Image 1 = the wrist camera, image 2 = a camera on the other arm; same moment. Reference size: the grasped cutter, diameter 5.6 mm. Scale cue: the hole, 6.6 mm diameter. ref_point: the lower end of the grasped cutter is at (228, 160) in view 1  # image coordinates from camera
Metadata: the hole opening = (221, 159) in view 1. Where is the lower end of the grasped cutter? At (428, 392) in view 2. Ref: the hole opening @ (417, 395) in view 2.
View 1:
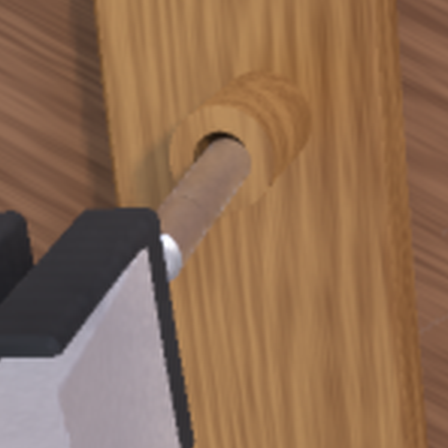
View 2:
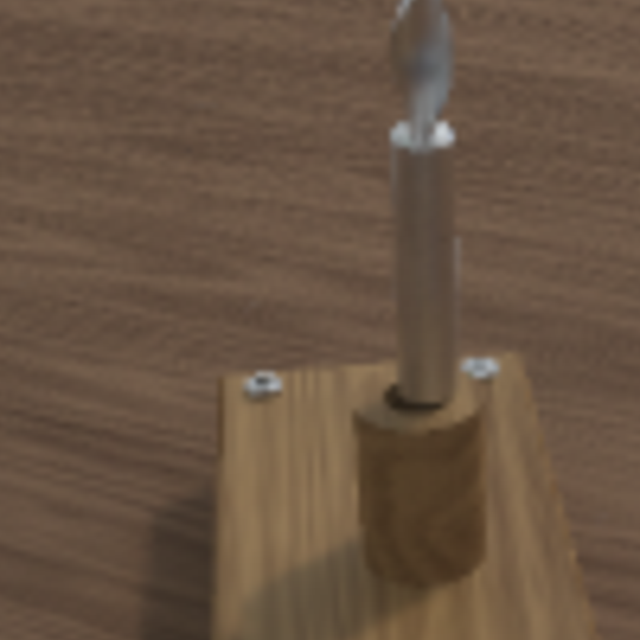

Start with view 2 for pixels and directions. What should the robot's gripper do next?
Swing the grasped cutter's tail end 4.4 degrees to the far side, pivoting on its leading end. Shift the grasped cutter 0.1 cm left. Then push it straight in.
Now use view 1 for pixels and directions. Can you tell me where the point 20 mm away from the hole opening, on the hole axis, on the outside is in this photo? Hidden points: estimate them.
(164, 214)
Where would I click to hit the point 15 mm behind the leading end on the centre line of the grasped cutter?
(190, 210)
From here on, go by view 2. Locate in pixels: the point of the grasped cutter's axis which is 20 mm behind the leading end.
(423, 206)
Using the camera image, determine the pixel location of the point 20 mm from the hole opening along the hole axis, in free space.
(409, 202)
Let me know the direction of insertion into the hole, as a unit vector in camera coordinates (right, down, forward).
[0.01, 0.82, 0.57]
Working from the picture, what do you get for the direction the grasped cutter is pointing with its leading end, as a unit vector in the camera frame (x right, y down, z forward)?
[-0.01, 0.78, 0.63]
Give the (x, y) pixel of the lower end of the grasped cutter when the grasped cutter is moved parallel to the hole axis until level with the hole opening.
(428, 395)
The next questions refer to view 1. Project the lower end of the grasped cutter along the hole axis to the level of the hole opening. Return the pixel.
(229, 159)
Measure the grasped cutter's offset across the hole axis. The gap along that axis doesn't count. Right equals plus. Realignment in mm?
-1 mm
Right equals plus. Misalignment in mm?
1 mm
